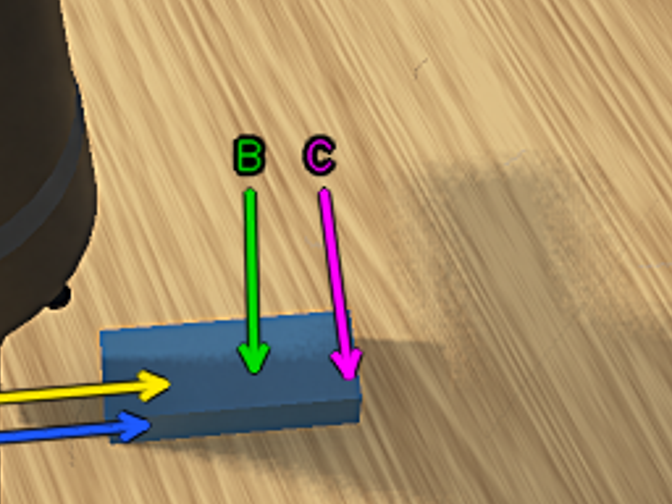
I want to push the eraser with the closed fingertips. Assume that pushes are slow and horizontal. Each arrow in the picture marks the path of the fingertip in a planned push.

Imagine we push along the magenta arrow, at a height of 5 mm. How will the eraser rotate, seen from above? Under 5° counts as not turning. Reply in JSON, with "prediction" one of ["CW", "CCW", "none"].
{"prediction": "CW"}

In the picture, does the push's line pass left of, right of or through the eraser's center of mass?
Right of it

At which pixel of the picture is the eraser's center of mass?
[230, 377]

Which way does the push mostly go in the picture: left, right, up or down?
down
